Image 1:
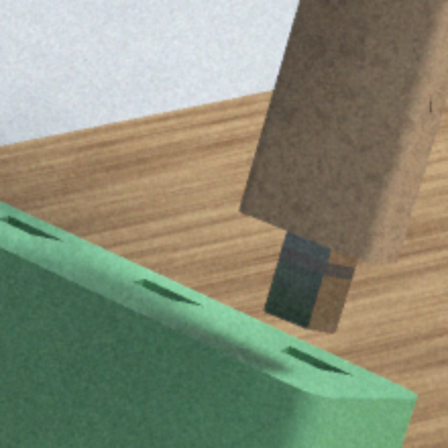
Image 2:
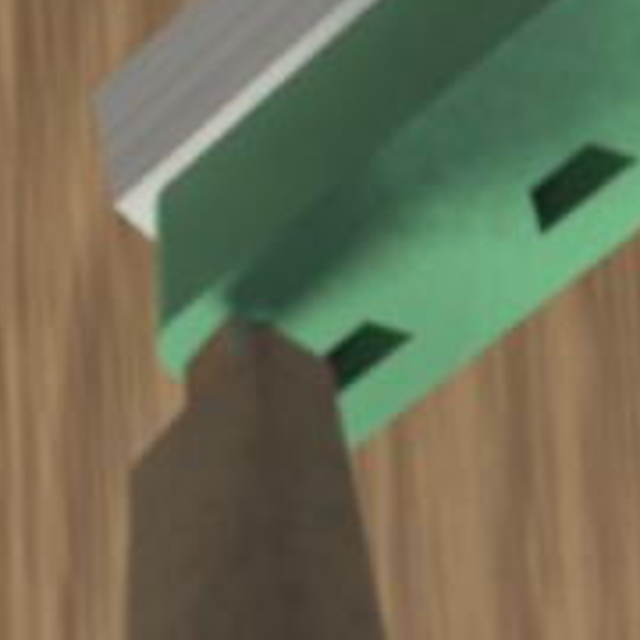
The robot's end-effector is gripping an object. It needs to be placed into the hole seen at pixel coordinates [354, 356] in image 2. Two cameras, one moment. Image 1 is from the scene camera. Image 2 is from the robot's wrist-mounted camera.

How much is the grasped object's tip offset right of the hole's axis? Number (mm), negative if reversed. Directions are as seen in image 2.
-13

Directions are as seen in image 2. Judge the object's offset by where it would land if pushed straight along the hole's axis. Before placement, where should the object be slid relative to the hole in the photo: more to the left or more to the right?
It should be slid more to the right.

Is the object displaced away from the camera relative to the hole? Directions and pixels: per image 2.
No

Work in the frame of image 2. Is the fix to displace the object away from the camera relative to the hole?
Yes

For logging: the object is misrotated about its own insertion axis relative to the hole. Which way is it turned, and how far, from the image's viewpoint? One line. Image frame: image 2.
counterclockwise 9 degrees

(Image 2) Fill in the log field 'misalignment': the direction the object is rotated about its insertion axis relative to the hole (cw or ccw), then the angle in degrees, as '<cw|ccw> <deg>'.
ccw 9
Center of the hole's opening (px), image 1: [311, 360]
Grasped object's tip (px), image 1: [292, 320]
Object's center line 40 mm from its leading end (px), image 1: [381, 23]
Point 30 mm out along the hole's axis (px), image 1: [373, 151]
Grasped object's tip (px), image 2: [221, 349]
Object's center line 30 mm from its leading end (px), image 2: [241, 576]
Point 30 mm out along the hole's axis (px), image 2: [403, 567]
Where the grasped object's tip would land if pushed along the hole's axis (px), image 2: [217, 306]
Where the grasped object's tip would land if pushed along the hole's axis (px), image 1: [277, 373]
